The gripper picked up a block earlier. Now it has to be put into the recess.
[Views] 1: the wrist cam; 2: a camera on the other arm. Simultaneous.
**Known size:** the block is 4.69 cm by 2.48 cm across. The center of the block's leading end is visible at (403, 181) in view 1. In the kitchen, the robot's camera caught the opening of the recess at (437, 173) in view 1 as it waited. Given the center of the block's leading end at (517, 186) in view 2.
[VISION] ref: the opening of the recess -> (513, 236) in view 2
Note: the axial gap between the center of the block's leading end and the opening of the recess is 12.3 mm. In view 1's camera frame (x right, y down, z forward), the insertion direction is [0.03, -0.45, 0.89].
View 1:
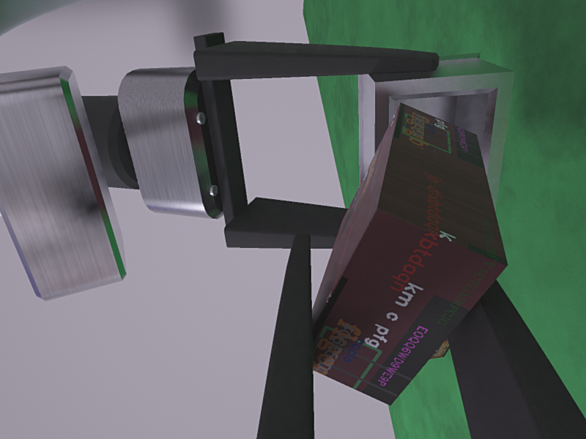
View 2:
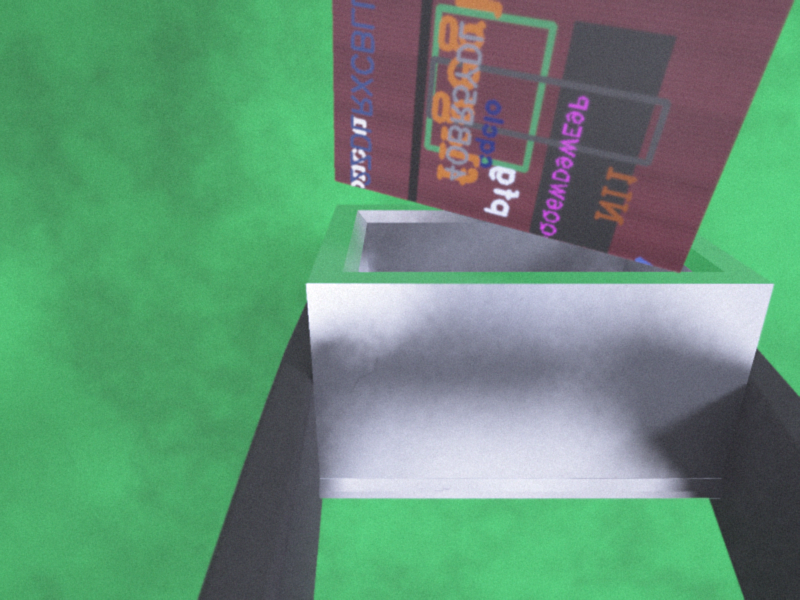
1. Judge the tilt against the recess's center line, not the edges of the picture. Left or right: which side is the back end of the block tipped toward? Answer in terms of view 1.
Left
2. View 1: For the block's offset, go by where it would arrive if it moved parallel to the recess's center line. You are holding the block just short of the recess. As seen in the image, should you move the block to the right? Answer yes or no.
Yes
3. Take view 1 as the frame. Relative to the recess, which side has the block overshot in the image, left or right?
Left
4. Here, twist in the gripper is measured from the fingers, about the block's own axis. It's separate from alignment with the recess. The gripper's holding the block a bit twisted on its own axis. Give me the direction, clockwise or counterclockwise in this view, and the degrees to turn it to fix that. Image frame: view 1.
Counterclockwise, 18°
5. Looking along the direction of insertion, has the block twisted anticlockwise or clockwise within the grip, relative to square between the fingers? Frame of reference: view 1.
clockwise
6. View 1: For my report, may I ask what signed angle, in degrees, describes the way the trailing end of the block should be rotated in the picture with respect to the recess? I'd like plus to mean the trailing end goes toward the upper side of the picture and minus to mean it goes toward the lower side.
+4°
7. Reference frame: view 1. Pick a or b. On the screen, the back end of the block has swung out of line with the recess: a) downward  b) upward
a
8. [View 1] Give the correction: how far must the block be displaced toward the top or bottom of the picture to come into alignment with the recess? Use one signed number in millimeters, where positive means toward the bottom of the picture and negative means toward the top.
+1.7 mm
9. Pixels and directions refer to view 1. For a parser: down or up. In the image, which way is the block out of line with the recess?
up
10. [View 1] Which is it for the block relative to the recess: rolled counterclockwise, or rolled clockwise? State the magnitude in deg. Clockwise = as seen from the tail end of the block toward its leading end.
clockwise, 24°
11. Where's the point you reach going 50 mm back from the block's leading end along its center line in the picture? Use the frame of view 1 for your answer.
(391, 272)
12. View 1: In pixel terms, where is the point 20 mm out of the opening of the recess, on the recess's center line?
(454, 196)
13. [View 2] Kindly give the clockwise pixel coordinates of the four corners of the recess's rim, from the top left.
(367, 212), (632, 212), (704, 267), (356, 267)
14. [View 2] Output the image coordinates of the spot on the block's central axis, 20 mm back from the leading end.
(545, 41)
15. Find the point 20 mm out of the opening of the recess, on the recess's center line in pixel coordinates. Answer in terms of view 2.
(522, 118)
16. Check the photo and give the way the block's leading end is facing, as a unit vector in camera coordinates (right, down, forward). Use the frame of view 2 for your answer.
[-0.06, 0.79, 0.61]
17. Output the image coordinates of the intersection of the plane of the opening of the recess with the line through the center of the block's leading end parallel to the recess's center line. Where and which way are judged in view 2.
(511, 265)
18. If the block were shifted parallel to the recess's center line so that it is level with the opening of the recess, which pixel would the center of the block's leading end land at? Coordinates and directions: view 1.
(396, 168)
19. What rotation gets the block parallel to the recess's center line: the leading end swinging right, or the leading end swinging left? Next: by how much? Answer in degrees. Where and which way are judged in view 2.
right, 6°
